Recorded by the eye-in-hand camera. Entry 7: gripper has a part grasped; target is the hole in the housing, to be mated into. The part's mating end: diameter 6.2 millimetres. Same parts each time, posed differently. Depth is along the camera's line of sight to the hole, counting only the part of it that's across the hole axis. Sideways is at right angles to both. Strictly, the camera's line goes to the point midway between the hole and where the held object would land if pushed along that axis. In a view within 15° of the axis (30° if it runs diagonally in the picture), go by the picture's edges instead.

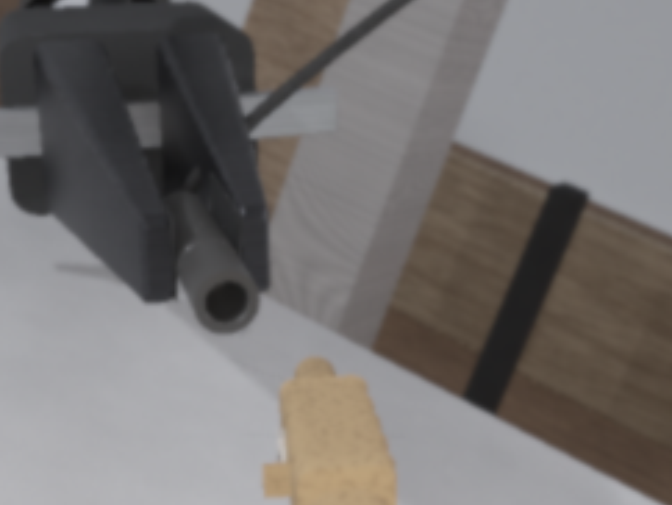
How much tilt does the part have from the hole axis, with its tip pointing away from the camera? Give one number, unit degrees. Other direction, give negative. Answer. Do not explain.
8
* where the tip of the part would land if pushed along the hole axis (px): (286, 329)

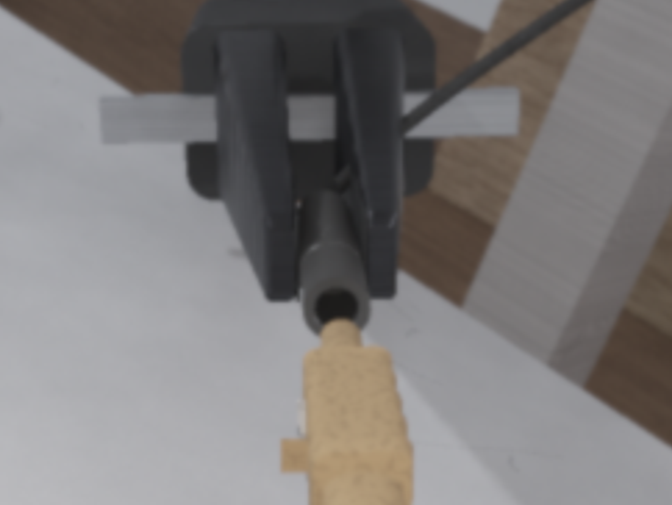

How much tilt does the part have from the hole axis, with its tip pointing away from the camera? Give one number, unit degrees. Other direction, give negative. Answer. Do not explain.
0
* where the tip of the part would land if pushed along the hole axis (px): (336, 309)

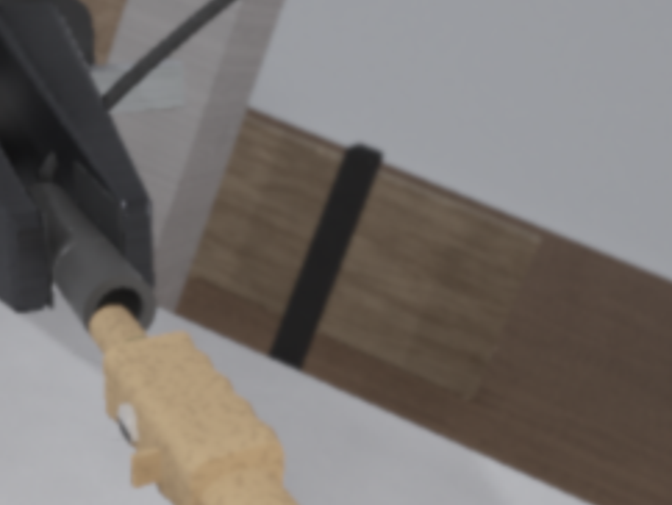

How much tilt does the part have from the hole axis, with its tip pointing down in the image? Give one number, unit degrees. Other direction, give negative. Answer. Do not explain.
-3
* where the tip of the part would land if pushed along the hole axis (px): (103, 315)

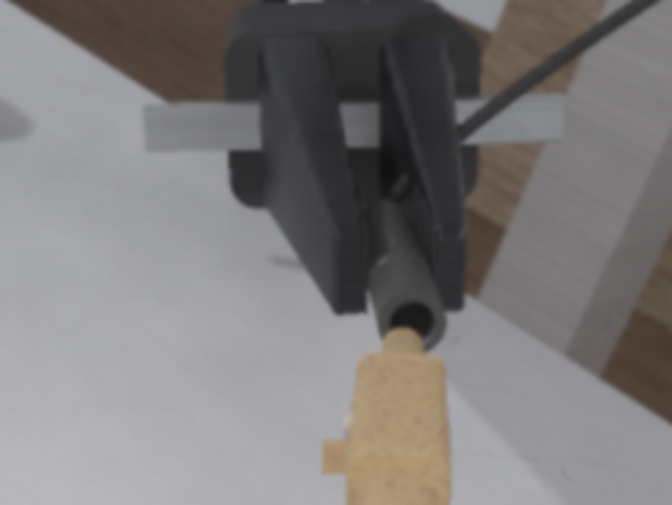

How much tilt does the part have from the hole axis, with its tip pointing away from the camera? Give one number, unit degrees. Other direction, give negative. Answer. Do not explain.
3
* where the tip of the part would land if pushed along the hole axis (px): (396, 323)

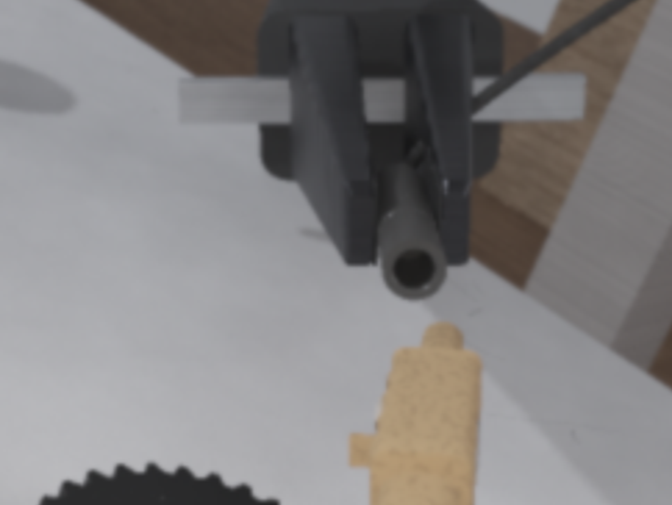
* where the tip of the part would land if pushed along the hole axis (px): (429, 282)

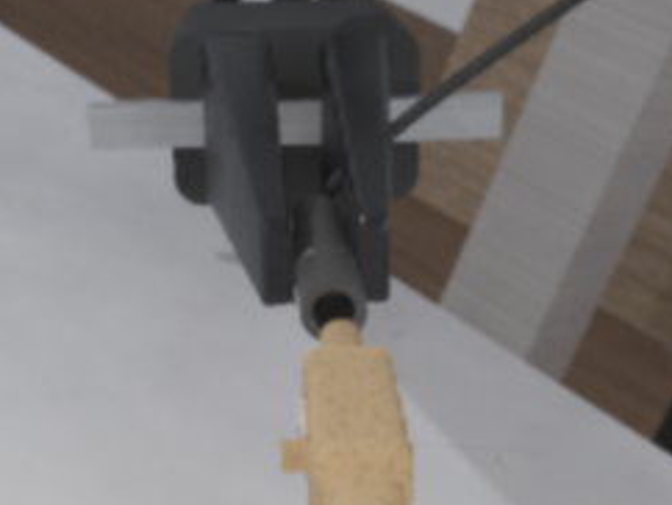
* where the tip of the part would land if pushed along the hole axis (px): (333, 302)

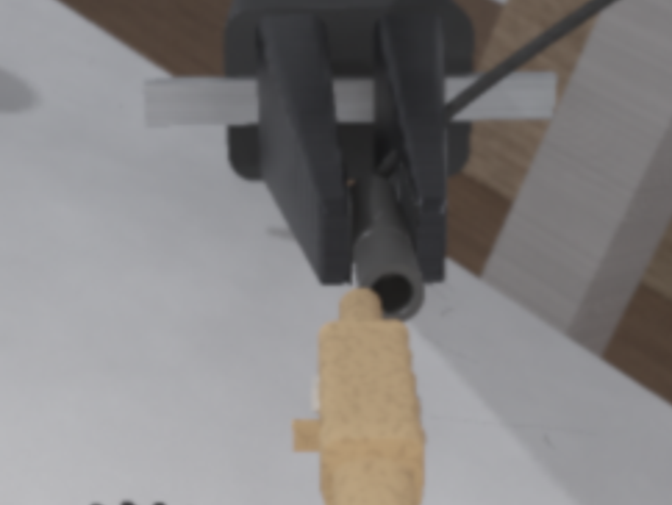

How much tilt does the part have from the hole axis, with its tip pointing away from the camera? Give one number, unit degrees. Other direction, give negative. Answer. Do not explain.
-3
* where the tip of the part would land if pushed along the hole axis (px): (352, 261)

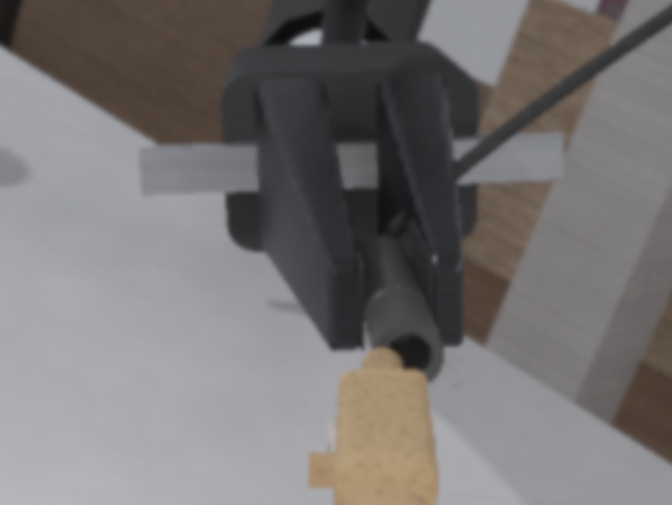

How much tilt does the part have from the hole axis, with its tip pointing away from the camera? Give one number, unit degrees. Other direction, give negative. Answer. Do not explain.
2
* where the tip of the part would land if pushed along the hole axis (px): (379, 357)
